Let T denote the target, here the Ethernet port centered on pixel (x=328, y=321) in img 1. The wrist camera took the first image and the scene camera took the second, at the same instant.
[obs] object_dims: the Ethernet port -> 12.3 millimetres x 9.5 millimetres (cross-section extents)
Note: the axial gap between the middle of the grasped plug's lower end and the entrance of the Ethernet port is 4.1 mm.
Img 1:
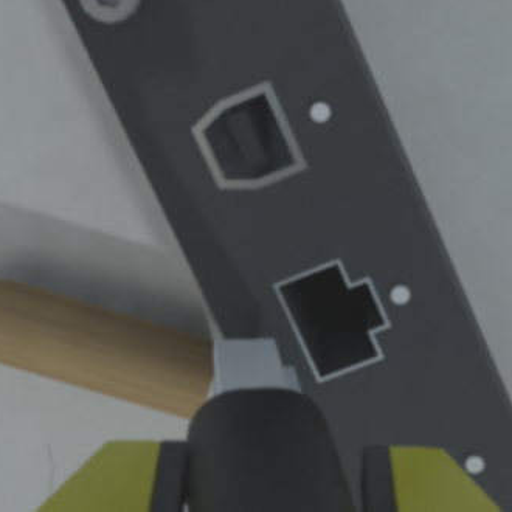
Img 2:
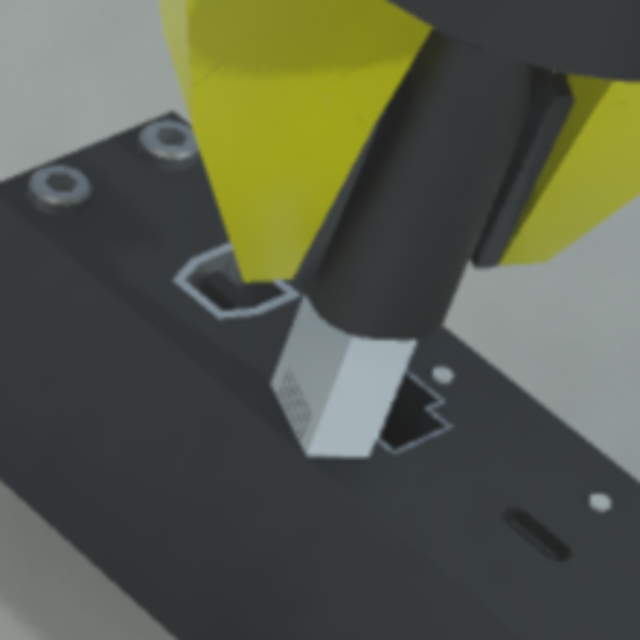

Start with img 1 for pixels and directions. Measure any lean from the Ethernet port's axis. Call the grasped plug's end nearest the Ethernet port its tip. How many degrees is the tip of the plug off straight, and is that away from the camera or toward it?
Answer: 3°, away from the camera
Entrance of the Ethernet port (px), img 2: (379, 405)

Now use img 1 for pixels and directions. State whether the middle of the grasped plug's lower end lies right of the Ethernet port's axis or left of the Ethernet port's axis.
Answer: Left

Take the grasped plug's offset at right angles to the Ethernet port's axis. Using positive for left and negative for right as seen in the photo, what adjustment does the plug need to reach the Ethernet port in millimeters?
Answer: -9.3 mm
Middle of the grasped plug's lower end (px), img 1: (243, 388)
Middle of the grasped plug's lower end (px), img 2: (318, 422)

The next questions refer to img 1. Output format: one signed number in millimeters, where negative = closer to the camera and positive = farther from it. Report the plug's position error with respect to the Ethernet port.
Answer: 6.5

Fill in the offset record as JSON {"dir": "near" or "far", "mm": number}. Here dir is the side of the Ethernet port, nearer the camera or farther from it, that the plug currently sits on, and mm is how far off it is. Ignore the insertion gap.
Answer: {"dir": "far", "mm": 6.5}

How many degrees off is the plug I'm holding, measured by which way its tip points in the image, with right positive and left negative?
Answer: -8°

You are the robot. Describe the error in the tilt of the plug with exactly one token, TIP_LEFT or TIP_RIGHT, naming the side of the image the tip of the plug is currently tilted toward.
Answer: TIP_LEFT
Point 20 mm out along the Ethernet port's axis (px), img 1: (333, 413)
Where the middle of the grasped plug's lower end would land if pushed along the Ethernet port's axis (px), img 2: (310, 453)
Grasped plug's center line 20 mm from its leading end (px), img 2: (383, 255)
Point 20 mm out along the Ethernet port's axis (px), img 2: (421, 248)
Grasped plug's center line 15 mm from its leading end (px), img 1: (256, 457)

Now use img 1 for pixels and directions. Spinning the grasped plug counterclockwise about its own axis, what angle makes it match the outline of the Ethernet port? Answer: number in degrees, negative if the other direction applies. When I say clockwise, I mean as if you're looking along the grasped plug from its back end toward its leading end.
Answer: 25

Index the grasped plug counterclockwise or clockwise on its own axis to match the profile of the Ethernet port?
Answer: Counterclockwise
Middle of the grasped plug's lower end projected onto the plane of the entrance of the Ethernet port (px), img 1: (245, 370)

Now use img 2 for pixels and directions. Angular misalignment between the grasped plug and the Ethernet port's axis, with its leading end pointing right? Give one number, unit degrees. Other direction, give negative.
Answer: -6

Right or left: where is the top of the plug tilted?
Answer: right
